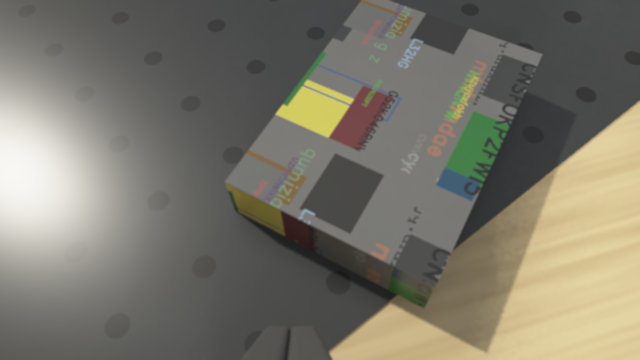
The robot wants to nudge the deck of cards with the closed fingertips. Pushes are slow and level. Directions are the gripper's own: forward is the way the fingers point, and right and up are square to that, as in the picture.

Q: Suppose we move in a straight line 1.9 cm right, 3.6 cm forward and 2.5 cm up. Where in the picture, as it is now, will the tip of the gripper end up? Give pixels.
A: (355, 196)

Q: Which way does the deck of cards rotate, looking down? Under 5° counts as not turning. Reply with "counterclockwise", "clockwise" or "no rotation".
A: no rotation

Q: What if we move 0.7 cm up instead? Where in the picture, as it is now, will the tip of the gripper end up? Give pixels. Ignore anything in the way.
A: (290, 321)
